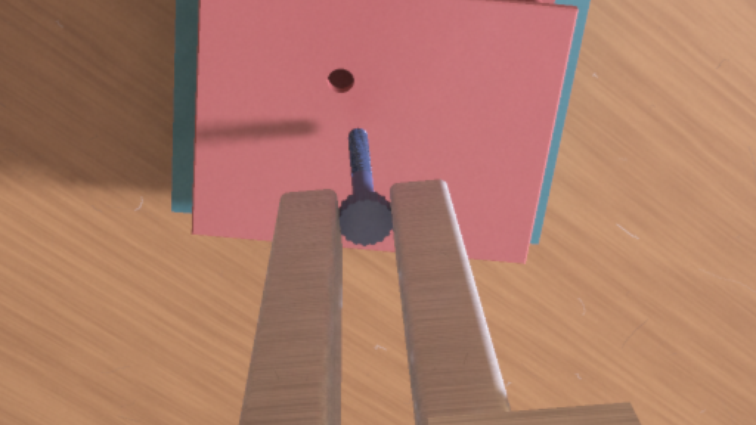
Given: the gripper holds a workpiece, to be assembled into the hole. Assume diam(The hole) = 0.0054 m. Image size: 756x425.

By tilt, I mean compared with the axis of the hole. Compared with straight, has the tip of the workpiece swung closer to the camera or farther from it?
closer

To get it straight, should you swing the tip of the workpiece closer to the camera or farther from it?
farther

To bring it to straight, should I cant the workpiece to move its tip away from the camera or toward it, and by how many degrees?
Tip away from the camera, 3°

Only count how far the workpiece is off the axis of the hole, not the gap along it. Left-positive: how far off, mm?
-3.6 mm

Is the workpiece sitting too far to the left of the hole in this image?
No

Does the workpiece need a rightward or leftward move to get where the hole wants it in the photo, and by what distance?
Leftward, 3.6 mm

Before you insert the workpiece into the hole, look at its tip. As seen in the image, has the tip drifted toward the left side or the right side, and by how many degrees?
The left side, 3 degrees

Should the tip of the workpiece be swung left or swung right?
It should be swung right.

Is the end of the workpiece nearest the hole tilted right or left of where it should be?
left

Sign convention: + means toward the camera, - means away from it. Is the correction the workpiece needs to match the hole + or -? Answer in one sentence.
The correction is +.

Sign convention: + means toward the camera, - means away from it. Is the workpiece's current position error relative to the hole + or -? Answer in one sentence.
The error is -.
